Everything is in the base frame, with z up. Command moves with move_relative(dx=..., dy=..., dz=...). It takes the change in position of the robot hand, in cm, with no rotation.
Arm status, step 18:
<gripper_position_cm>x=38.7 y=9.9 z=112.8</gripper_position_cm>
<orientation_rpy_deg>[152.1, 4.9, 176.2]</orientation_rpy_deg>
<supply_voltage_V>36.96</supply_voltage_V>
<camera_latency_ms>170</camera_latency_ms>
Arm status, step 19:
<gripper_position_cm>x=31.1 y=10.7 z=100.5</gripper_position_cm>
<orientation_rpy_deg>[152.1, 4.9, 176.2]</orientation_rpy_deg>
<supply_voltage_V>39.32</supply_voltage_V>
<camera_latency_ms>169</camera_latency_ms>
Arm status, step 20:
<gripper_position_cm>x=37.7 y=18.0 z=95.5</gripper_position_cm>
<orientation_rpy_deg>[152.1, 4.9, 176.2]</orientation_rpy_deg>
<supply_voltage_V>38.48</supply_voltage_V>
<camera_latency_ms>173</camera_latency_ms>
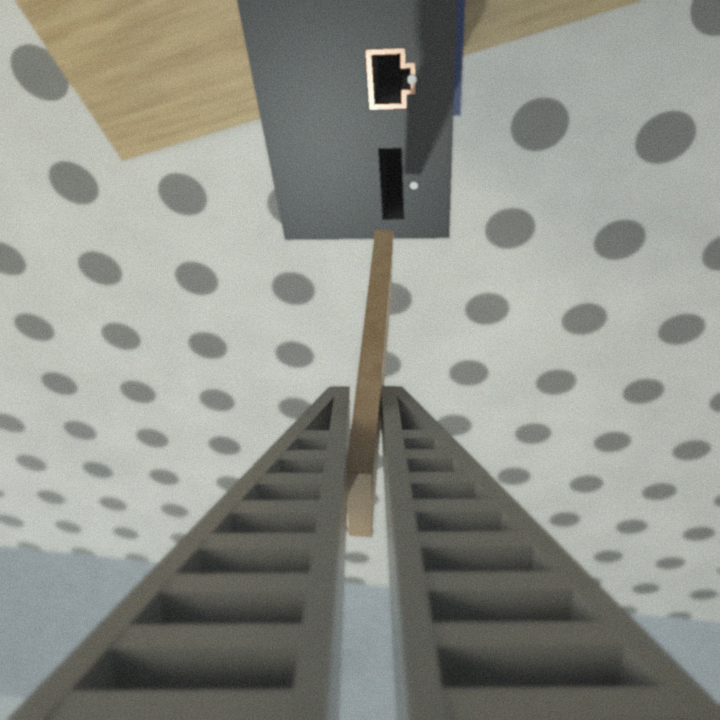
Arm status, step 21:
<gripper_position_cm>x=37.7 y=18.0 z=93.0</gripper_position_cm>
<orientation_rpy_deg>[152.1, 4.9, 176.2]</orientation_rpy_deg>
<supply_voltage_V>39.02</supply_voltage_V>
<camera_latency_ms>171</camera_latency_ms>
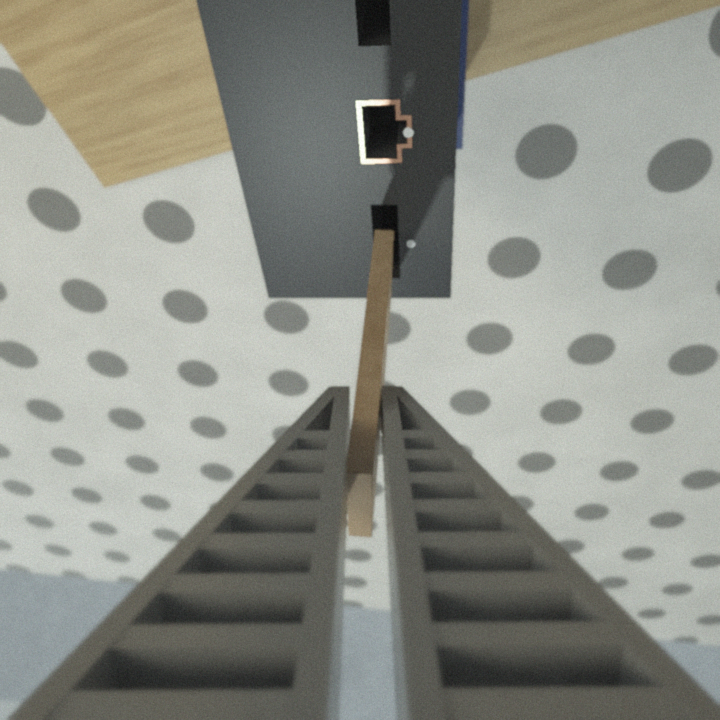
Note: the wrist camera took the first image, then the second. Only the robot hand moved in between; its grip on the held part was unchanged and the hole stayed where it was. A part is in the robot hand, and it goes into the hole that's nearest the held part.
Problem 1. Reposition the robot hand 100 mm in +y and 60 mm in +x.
move_relative(dx=6.0, dy=10.0, dz=0.0)
